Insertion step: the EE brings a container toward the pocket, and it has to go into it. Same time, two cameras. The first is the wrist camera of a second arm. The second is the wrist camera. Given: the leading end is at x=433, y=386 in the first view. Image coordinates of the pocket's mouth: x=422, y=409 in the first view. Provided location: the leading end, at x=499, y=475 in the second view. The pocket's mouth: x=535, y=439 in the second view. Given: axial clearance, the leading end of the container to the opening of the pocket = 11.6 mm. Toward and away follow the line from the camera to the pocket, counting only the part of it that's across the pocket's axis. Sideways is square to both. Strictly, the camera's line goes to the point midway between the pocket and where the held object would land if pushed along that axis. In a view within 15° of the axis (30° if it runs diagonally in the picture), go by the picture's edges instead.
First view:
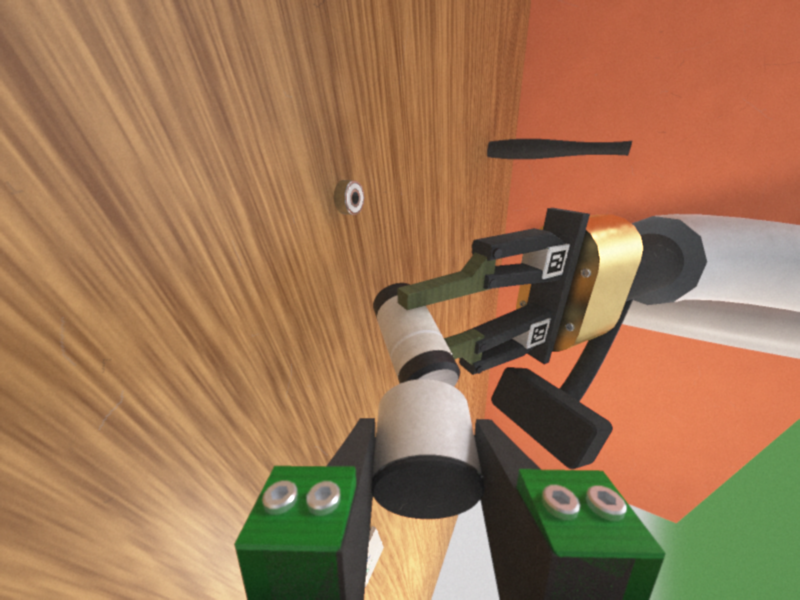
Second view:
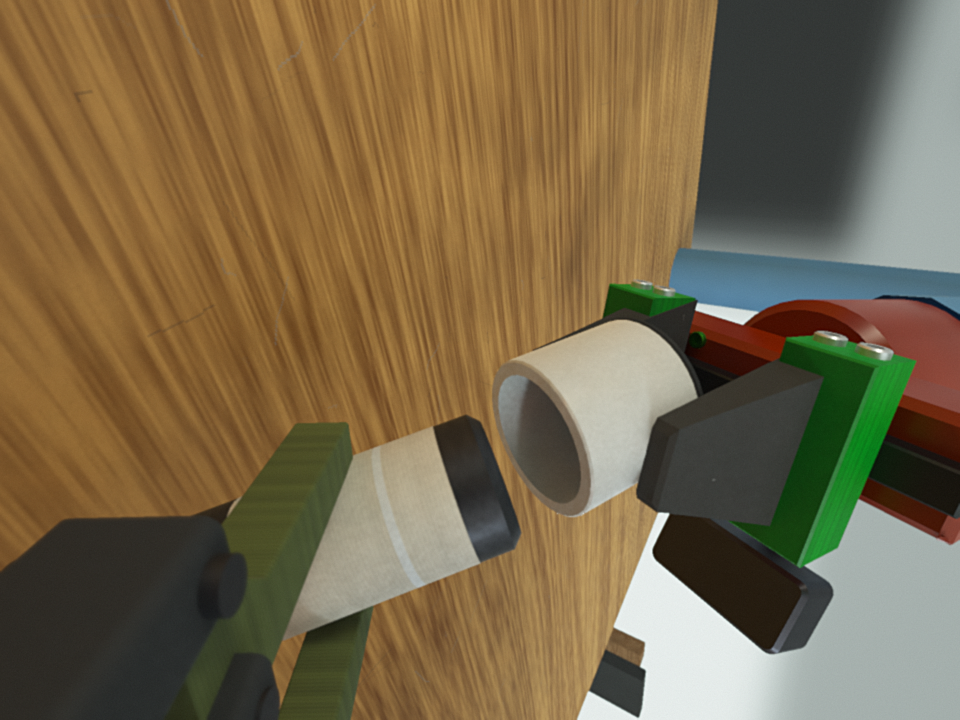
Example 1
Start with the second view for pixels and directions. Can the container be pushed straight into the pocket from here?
Not yet. Tilt the container's rear end 5.0° toward the bottom of the picture and 19.5° to the near side, pivoting on its leading end. Move the container 0.3 cm toward the top of the picture and 0.4 cm to the far side. Then push it straight in.
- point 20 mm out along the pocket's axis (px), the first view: x=420, y=370
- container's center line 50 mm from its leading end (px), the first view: x=398, y=305
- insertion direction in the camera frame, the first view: [-0.02, 0.55, -0.83]
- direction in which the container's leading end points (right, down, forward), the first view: [0.29, 0.65, -0.70]
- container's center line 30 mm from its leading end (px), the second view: x=340, y=536
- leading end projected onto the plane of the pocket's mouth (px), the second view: x=550, y=450
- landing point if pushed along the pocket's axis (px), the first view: x=436, y=410
